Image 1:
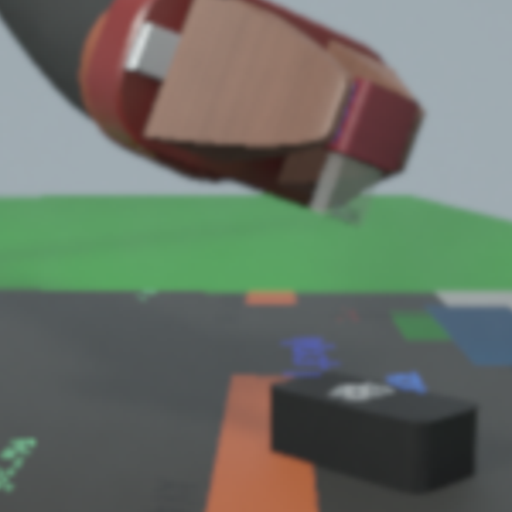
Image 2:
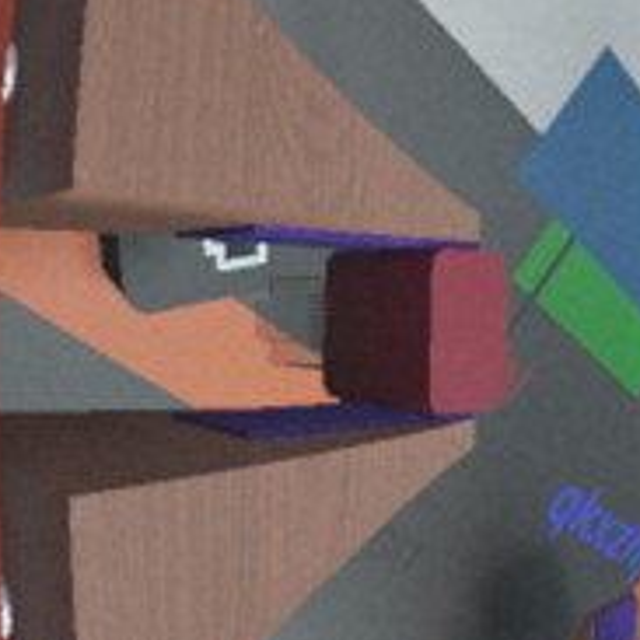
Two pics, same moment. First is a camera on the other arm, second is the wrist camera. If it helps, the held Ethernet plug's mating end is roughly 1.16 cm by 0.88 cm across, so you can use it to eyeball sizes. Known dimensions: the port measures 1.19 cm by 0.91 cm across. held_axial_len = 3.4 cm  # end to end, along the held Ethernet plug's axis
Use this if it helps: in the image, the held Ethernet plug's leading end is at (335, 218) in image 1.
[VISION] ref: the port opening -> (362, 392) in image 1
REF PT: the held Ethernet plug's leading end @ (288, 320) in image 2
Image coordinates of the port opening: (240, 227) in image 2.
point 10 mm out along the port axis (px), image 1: (363, 351)
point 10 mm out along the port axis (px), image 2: (262, 243)
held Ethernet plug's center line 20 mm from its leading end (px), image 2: (386, 326)
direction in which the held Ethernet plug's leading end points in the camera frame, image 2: [-0.68, -0.01, 0.73]
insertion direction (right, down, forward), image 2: [-0.53, -0.32, 0.79]
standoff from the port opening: 41.4 mm
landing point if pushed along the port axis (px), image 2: (188, 237)
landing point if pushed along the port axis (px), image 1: (333, 385)

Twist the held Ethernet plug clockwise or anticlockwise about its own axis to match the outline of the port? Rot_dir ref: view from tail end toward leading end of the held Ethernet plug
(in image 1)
anticlockwise

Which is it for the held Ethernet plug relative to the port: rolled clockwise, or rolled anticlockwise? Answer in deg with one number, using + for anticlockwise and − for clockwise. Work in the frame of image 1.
-14

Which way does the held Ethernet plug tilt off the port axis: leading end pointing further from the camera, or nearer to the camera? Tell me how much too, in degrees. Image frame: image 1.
3° nearer

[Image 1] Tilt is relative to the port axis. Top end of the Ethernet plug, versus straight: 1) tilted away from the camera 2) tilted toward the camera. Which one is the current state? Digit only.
1

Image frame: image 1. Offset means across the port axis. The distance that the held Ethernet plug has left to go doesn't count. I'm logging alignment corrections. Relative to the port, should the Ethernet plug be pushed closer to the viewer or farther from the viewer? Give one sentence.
It should be pushed closer to the viewer.

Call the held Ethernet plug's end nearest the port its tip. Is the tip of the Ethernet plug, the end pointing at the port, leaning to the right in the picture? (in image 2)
No

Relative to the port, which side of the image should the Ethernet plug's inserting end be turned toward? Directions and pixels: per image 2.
Right
